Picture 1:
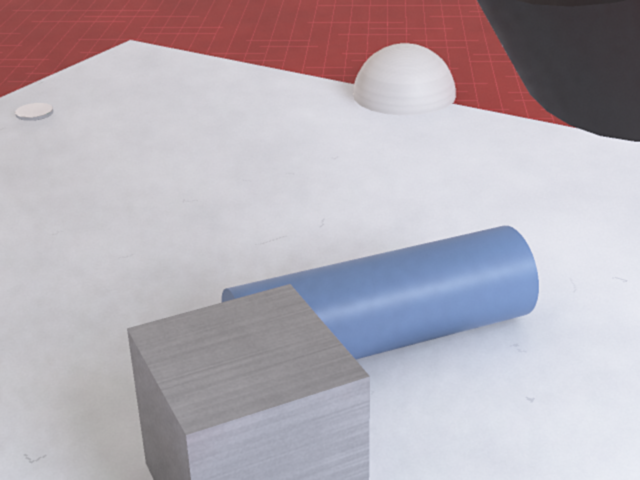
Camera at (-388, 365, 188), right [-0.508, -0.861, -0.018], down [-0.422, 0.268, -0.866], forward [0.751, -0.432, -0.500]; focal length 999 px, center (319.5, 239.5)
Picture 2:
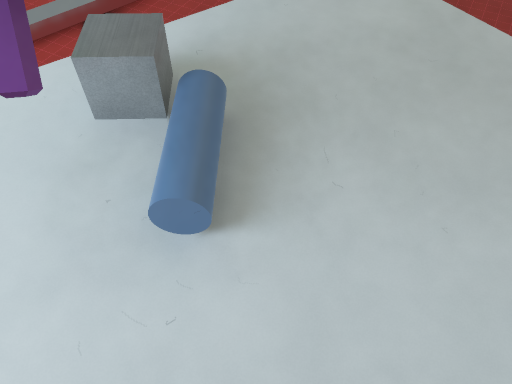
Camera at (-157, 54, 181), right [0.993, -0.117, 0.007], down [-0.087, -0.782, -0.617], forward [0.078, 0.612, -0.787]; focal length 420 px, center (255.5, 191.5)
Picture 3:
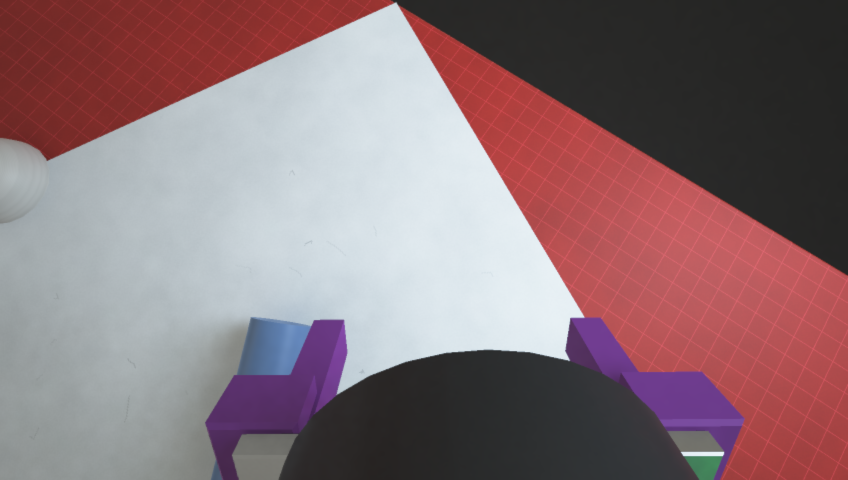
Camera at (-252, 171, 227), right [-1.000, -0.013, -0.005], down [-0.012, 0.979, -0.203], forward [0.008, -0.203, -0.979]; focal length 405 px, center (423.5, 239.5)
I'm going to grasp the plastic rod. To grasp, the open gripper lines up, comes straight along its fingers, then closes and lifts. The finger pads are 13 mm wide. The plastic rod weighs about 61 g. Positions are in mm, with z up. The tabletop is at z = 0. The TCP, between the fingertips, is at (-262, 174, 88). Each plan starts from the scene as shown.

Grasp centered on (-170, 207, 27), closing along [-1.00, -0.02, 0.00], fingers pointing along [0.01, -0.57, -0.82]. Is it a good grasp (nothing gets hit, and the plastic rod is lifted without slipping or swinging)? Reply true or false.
false

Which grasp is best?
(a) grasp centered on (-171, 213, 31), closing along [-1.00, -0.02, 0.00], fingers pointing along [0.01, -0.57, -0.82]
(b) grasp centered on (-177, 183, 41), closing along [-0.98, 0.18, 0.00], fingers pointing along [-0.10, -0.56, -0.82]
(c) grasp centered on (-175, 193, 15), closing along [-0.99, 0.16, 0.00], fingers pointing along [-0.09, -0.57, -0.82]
(c)

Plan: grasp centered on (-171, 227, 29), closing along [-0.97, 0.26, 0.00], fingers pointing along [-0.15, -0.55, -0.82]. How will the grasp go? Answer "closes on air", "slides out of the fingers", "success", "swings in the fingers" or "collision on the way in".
slides out of the fingers

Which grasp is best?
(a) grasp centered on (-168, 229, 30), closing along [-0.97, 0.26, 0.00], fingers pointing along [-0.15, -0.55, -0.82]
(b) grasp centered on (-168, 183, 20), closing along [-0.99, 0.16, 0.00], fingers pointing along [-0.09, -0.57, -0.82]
(b)

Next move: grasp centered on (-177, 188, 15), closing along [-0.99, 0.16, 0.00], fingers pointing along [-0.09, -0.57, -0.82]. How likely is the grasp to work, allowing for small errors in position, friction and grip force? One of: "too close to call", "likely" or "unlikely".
likely
